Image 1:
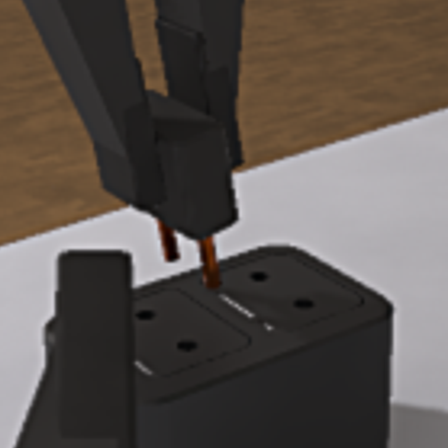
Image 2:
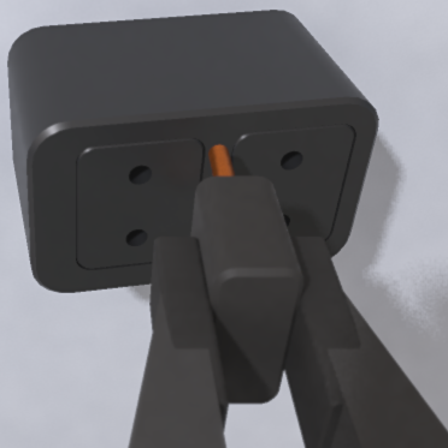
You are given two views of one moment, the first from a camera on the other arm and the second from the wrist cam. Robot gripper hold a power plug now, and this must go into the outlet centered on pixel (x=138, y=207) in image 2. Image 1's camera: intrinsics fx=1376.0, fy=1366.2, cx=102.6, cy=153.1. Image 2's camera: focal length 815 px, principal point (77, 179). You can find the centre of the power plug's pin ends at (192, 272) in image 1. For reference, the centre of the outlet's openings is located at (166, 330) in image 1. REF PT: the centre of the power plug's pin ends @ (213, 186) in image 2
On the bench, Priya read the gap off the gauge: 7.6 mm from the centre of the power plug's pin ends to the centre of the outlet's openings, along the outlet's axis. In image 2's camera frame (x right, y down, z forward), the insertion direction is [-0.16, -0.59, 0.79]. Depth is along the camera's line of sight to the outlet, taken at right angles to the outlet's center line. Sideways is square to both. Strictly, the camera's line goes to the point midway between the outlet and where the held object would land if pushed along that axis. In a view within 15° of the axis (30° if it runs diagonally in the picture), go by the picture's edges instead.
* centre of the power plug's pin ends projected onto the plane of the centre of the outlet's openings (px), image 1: (193, 298)
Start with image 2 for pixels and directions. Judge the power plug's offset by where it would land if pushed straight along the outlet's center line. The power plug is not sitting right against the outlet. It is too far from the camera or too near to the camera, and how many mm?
Too near to the camera, by 3.7 mm.
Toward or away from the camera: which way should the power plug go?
Away from the camera
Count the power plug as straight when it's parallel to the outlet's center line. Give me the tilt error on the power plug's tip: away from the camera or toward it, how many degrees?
Away from the camera, 4°
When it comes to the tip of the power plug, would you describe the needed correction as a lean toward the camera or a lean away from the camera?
Toward
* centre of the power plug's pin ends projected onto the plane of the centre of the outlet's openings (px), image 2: (204, 167)
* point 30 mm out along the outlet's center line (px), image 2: (170, 296)
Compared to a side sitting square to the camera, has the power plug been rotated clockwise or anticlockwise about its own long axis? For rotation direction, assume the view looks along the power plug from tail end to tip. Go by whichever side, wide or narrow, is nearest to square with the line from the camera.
clockwise
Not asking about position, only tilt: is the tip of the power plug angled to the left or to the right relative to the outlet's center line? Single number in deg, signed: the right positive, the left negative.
8
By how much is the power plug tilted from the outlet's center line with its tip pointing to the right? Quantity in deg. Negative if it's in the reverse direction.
8
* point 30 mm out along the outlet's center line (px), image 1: (162, 223)
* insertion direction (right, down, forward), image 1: [0.05, 0.92, 0.38]
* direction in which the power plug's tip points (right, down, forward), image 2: [0.00, -0.59, 0.81]
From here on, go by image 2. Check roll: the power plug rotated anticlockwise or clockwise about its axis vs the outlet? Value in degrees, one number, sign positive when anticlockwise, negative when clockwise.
0
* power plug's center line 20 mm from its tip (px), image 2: (227, 245)
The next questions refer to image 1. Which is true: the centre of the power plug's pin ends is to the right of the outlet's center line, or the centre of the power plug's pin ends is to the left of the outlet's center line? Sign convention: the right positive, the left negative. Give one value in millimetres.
7.2
